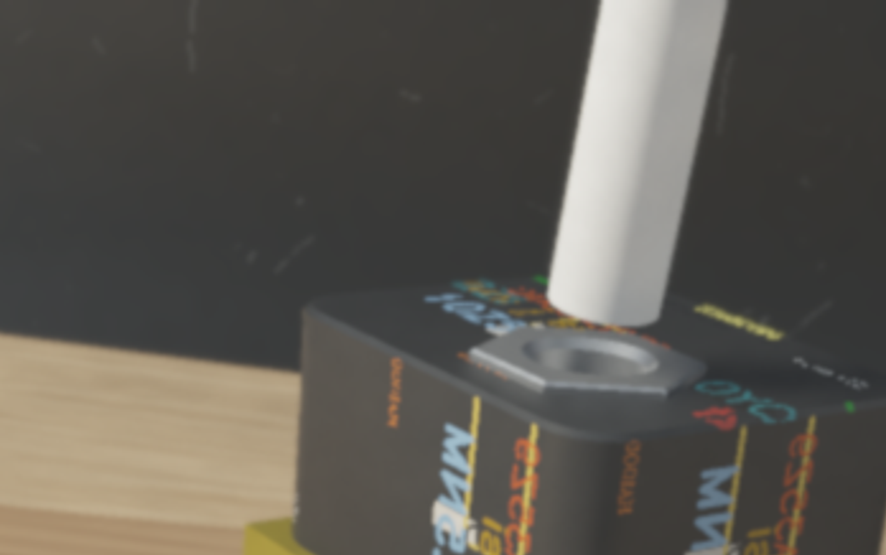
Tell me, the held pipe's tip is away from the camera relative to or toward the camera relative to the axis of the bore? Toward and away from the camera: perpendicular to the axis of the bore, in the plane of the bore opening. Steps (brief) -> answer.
Tip at x=603, y=304, bore at x=589, y=355
Gap along the axis ≈ 7.0 mm
Pushed straight in, it lands at x=596, y=364
Its miss has a component of 7.5 px toward the camera
Scale that way ≈ 2.25 px/mm
Offset = 7.5 / 2.25 = 3.3 mm
Final answer: Toward

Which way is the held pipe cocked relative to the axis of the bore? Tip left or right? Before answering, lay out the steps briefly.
Tip at x=603, y=304
30 mm back along its center line: x=657, y=40
If it were straight, that would be at x=636, y=32
The difference has a component of 21.2 px right
At about 9.23 px/mm, that's 21.2 / 9.23 = 2.3 mm
Its top leans asin(2.3 / 30) = 4° that way, so its tip points left
Final answer: Left

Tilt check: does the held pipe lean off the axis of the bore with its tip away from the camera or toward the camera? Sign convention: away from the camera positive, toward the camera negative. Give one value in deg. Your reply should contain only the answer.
+5
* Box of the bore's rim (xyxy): [530, 339, 648, 372]
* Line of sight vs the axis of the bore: 75°
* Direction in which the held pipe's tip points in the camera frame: [-0.15, 0.84, 0.52]
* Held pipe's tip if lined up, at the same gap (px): x=596, y=296
